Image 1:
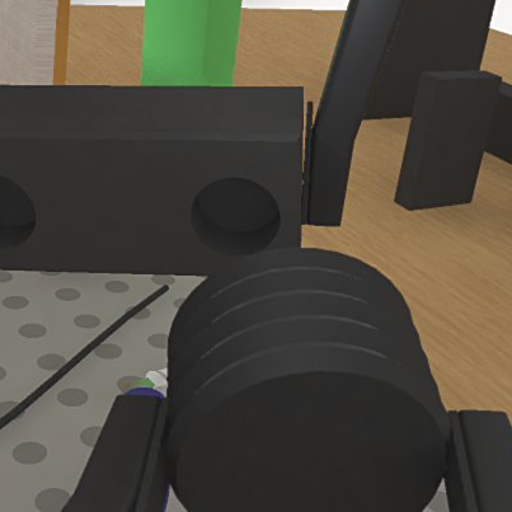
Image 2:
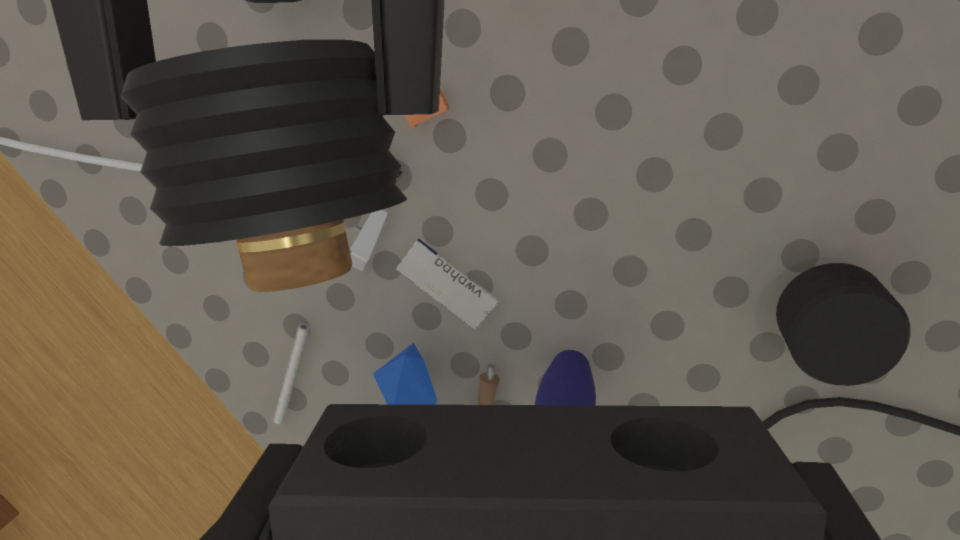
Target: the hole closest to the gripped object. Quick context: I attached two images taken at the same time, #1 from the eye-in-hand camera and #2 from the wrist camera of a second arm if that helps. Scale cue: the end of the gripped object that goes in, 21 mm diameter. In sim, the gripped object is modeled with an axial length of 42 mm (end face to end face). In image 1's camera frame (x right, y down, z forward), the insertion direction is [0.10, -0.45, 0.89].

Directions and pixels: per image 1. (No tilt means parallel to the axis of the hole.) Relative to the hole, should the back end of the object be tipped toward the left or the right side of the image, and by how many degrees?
Toward the left side, 8 degrees
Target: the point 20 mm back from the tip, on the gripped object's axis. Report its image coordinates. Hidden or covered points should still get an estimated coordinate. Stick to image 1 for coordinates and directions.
(295, 378)
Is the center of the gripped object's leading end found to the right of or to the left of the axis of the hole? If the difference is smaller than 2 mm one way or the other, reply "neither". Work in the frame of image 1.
right
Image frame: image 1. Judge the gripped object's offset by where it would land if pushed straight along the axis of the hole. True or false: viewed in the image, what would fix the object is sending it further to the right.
False
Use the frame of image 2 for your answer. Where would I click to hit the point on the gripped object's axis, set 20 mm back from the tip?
(279, 179)
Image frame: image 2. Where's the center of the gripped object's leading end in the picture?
(301, 278)
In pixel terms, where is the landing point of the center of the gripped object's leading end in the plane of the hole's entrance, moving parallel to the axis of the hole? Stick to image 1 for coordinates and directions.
(289, 222)
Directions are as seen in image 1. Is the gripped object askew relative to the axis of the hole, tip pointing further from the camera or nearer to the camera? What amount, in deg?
2° nearer
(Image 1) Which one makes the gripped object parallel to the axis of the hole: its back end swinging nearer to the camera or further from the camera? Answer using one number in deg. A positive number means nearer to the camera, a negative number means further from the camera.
2
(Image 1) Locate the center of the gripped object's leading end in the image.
(284, 309)
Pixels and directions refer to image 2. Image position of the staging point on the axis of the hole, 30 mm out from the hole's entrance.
(366, 307)
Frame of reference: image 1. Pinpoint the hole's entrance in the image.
(235, 217)
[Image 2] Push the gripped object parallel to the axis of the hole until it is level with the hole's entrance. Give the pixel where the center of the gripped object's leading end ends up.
(317, 436)
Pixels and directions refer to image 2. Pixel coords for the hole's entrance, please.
(375, 440)
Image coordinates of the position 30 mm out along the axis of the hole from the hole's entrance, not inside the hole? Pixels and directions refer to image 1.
(223, 287)
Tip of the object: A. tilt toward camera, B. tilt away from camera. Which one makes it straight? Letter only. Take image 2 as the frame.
B
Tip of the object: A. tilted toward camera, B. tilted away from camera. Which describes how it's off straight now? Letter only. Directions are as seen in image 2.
A
